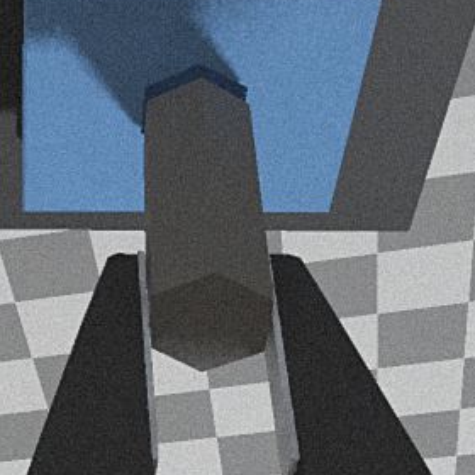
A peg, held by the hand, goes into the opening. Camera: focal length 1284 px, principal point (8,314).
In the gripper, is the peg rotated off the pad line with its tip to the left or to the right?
right
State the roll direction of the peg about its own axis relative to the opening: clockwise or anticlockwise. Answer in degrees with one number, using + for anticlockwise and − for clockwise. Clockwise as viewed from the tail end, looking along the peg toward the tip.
0.0
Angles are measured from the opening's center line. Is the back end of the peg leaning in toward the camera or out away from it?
toward
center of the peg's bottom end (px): (195,127)
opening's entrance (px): (193,110)
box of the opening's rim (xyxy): [141, 66, 246, 152]
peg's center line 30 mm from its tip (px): (207,301)
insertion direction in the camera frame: [0.01, -0.74, 0.67]
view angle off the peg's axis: 34.7 degrees
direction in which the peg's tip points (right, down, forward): [0.07, -0.68, 0.73]
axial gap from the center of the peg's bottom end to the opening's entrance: 2.9 mm
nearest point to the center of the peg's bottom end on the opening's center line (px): (195,126)
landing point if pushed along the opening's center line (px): (193,110)
